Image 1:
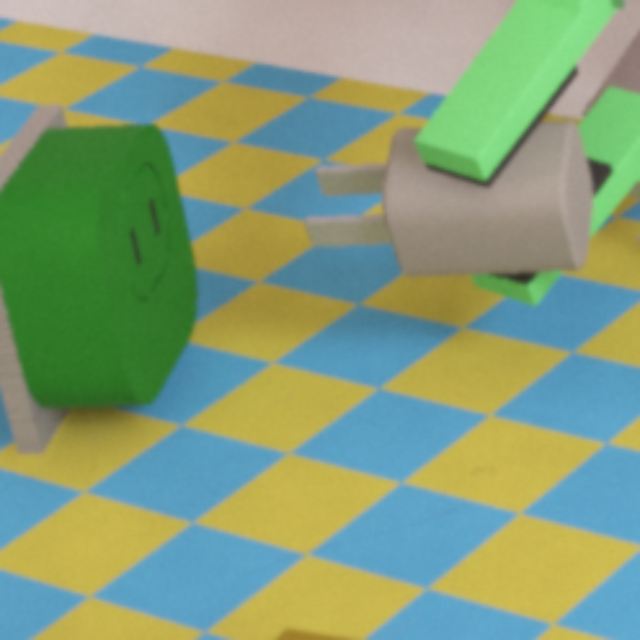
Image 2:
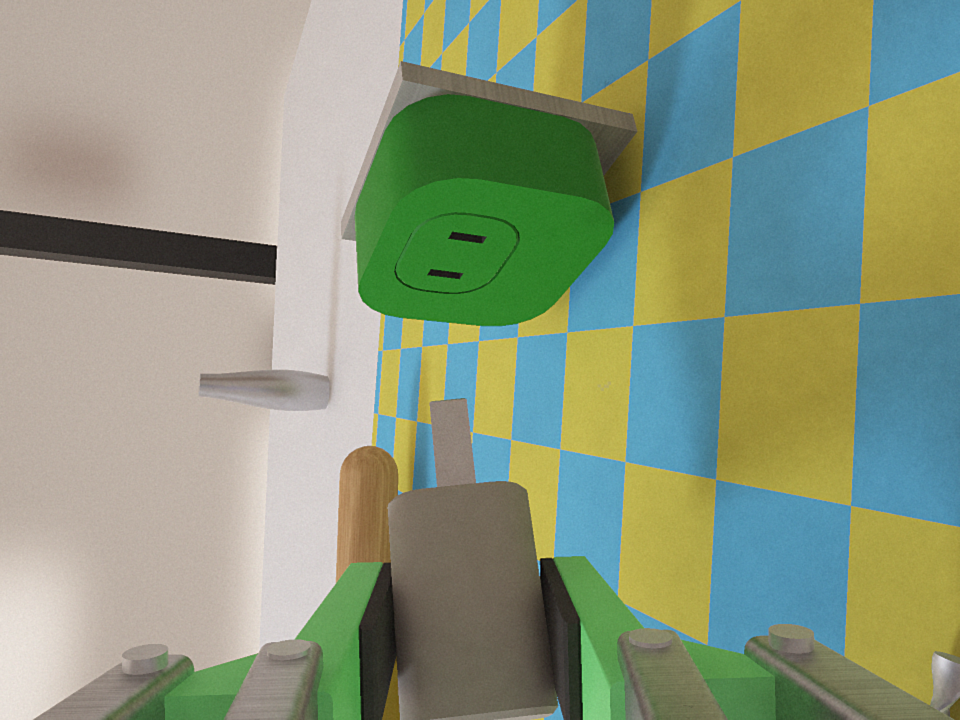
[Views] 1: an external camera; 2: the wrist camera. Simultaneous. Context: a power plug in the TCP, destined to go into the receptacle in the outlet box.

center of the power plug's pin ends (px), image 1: x=313, y=206
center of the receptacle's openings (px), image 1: x=145, y=231
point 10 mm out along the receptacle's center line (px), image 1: x=196, y=229
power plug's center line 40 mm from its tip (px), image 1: x=526, y=197
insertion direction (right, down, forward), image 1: [-0.99, 0.02, 0.14]
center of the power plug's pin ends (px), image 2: x=448, y=414
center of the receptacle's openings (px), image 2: x=456, y=256
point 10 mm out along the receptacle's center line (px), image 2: x=461, y=299
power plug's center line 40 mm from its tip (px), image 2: x=473, y=653
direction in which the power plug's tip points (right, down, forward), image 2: [-0.11, -0.89, 0.45]
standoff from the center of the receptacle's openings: 33.6 mm
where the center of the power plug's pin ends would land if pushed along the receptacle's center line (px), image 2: x=433, y=258
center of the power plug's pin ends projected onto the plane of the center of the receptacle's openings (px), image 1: x=138, y=214

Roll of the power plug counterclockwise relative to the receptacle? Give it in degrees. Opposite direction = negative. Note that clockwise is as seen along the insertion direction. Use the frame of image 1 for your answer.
21

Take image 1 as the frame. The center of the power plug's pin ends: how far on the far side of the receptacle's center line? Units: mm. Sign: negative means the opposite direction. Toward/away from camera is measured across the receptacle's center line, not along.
-3.1

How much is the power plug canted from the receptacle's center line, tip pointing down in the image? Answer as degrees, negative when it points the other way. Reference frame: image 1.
0
